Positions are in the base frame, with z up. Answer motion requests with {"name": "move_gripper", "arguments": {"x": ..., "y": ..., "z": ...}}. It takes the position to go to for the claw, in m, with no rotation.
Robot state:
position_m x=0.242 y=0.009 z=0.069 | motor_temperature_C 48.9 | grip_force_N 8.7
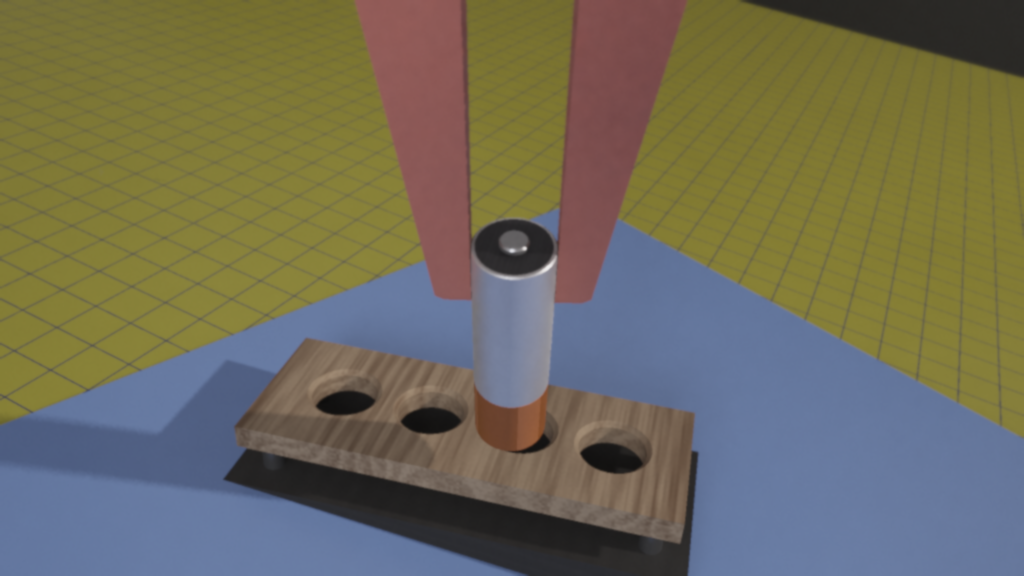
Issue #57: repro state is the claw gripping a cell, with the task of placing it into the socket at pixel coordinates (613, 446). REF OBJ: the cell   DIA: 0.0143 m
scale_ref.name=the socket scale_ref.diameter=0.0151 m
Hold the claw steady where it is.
{"name": "move_gripper", "arguments": {"x": 0.242, "y": 0.009, "z": 0.069}}
